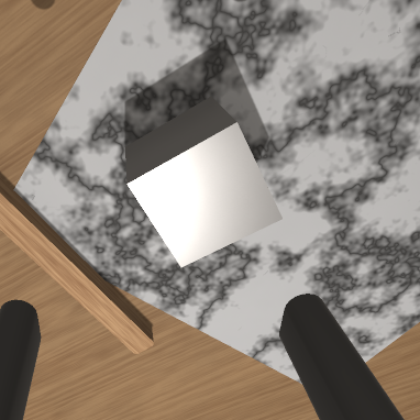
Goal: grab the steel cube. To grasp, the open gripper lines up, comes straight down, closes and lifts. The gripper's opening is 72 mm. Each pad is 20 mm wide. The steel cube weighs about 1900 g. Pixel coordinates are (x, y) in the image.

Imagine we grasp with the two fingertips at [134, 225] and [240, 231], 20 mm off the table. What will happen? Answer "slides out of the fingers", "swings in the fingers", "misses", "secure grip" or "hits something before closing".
slides out of the fingers
